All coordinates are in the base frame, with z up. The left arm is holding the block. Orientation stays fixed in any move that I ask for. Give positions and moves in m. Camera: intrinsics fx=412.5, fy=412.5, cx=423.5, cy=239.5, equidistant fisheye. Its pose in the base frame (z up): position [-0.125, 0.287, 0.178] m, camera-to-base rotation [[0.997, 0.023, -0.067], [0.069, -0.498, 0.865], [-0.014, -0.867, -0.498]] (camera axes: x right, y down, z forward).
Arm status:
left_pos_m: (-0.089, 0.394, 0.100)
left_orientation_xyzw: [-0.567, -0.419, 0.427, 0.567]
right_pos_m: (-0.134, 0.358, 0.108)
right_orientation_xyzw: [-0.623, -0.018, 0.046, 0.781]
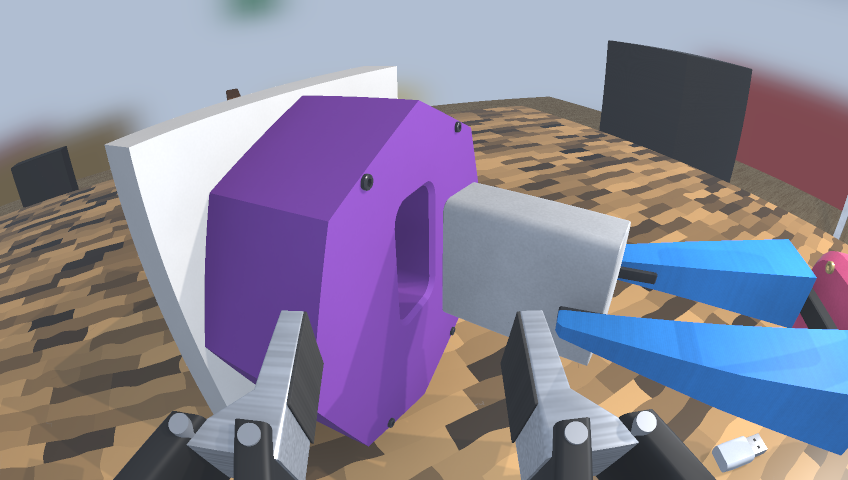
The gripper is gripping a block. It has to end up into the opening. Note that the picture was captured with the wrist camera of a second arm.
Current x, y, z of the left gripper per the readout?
(-0.089, 0.394, 0.100)
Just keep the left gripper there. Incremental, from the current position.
(0.000, 0.000, 0.000)
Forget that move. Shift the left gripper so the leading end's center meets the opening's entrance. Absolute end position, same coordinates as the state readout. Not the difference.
(-0.105, 0.399, 0.093)
